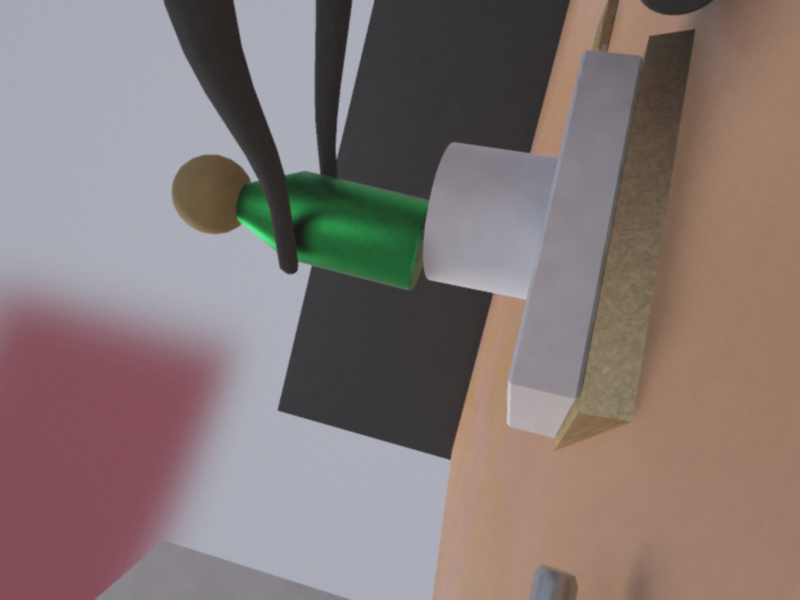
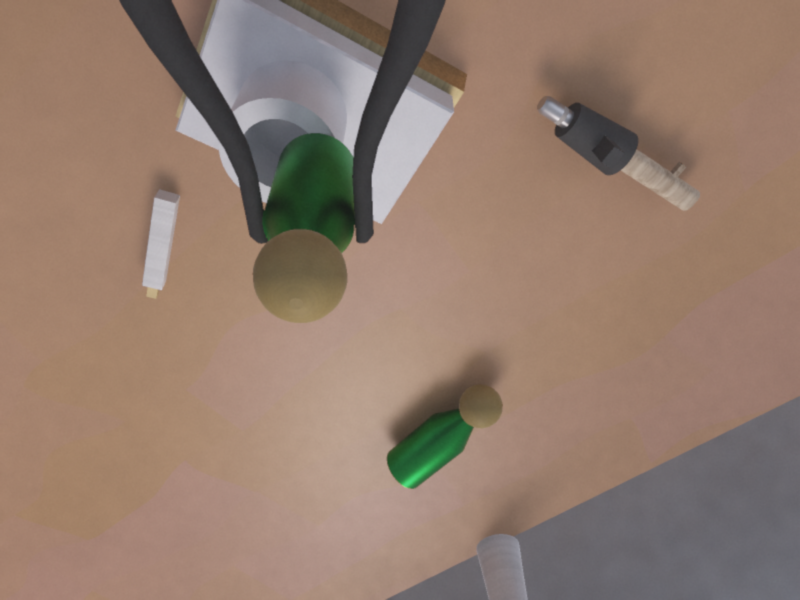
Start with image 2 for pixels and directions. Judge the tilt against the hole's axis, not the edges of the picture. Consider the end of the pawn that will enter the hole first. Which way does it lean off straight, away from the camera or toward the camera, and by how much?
Away from the camera, 7°

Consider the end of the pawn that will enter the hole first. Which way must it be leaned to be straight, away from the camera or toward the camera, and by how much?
Toward the camera, 7°

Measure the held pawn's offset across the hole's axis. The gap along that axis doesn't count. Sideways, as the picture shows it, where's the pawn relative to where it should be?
Too far right

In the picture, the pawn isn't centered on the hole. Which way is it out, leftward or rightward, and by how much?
Rightward, 10.9 mm

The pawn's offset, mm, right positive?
10.9 mm
